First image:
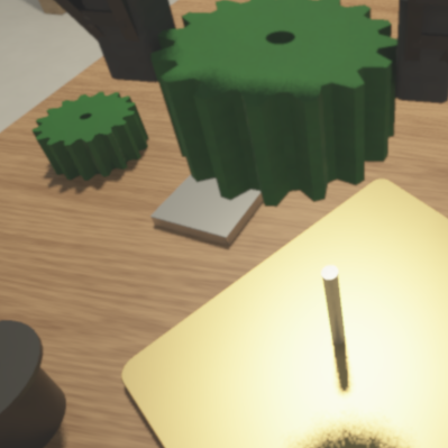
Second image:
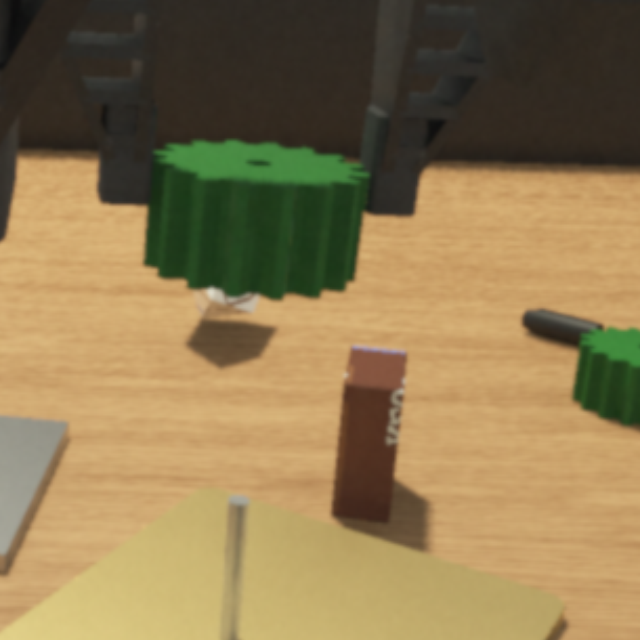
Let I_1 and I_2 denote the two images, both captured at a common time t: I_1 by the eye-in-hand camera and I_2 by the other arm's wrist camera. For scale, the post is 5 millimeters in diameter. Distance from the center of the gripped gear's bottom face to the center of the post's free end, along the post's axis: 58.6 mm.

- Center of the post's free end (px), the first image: [329, 272]
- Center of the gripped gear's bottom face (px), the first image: [291, 130]
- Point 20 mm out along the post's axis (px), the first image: [323, 228]
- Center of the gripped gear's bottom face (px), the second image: [247, 267]
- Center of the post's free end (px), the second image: [238, 499]
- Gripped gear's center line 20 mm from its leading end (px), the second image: [257, 176]
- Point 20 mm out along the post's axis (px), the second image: [244, 421]
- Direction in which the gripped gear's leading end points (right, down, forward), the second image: [-0.05, 0.94, 0.33]
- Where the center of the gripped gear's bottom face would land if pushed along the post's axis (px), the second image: [231, 510]
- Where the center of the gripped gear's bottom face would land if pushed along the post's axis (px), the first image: [317, 285]

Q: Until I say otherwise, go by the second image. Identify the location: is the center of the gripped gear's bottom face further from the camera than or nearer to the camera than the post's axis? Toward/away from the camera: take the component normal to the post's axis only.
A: Nearer

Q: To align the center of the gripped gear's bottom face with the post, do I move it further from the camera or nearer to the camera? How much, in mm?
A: Further, 5.4 mm

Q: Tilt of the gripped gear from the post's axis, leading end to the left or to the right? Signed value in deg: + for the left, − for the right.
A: 2
